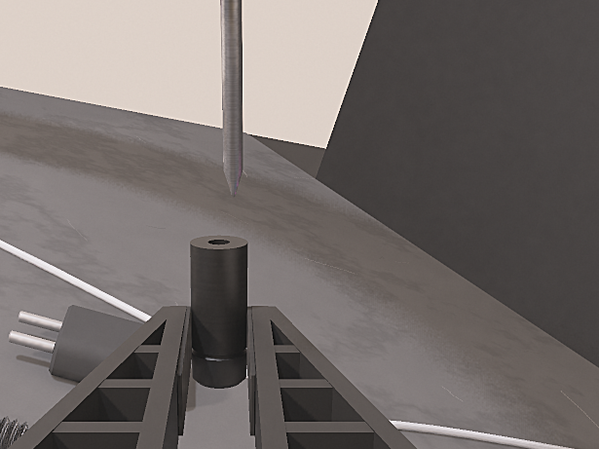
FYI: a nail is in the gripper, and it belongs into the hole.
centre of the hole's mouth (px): x=218, y=242
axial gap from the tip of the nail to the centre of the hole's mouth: 8.2 mm
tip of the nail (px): x=233, y=196
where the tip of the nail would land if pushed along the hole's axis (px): x=233, y=242

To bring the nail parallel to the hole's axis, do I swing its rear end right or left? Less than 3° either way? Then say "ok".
ok
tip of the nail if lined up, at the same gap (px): x=218, y=196

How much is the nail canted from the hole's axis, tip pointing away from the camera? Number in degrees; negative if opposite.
+14
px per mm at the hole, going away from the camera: 1.3
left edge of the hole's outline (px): x=208, y=242
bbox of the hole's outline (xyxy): [208, 239, 229, 244]
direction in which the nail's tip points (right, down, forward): [0.01, 0.83, 0.55]
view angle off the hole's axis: 76°
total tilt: 14°
